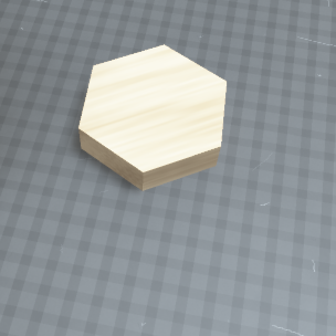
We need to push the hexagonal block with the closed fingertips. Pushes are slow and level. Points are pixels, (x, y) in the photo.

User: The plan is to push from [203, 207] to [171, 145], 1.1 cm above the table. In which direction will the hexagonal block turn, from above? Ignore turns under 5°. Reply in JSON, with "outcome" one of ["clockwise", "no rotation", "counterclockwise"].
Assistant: {"outcome": "no rotation"}
